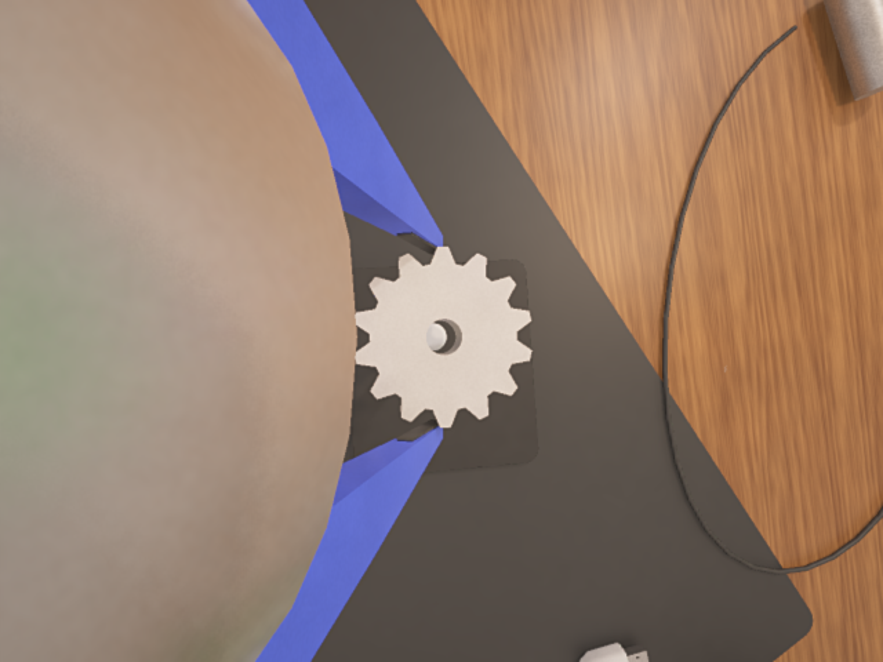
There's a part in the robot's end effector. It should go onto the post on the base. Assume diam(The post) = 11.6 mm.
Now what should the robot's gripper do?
It's lined up and straight, so slide it straight on.
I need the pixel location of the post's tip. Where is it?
(433, 337)
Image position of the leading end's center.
(439, 337)
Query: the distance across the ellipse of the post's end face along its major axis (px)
21
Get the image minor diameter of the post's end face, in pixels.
20
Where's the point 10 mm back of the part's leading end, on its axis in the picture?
(442, 337)
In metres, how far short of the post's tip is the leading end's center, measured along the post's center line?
Hard to tell when looking along the axis: probably 0.023 to 0.043 m. A look from the side would help.
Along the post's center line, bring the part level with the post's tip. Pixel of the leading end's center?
(433, 337)
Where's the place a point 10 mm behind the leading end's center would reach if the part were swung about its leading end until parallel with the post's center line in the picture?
(442, 337)
